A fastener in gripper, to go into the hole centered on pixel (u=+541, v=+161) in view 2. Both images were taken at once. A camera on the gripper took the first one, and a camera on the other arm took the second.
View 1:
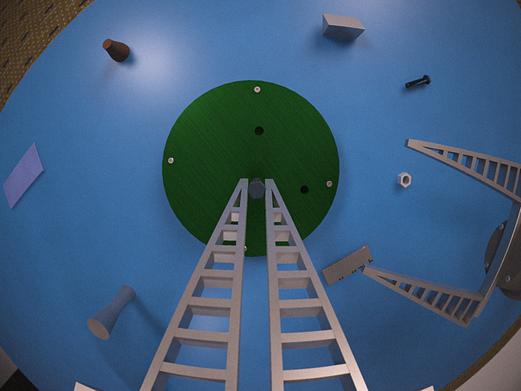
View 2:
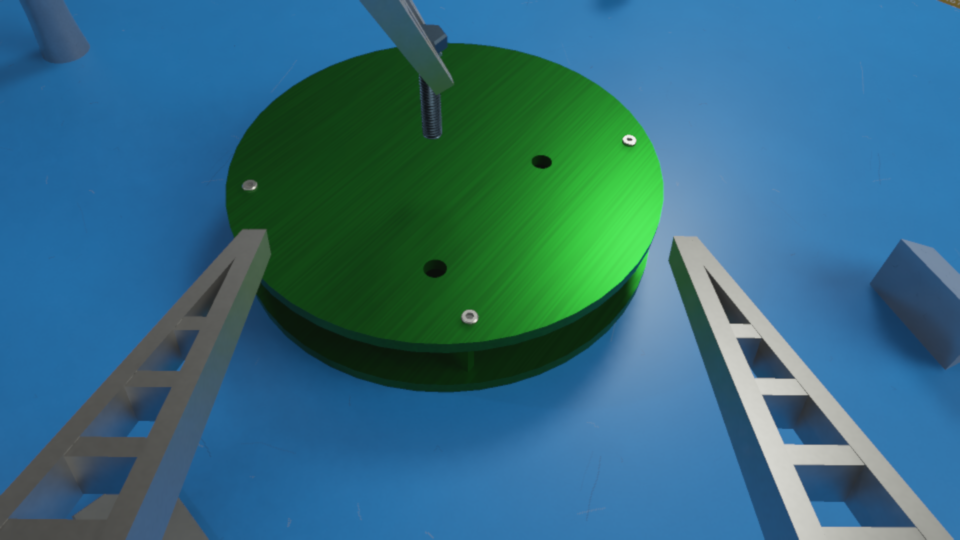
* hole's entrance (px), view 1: (259,130)
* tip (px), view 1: (256,181)
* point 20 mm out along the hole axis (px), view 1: (259,128)
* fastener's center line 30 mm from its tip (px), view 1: (256,189)
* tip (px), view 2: (432,133)
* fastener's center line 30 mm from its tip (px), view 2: (427,46)
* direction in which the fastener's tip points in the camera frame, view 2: [-0.01, 0.64, 0.77]
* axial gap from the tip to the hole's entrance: 18 mm
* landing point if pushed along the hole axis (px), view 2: (434,177)
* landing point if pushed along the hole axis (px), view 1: (256,178)
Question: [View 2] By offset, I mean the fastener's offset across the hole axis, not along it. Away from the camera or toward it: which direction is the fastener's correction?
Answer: Away from the camera.
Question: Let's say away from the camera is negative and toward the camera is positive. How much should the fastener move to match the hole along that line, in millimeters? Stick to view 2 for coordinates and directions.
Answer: -9 mm
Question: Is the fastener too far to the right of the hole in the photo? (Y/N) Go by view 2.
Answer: N
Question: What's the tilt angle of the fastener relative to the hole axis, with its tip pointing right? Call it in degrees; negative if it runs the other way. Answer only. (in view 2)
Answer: 0
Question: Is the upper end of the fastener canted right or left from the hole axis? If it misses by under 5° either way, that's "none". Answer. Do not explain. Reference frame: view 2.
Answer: none
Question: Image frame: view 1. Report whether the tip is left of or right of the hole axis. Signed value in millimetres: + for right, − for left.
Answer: -2
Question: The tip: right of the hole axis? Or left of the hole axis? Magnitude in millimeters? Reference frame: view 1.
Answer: left, 2 mm
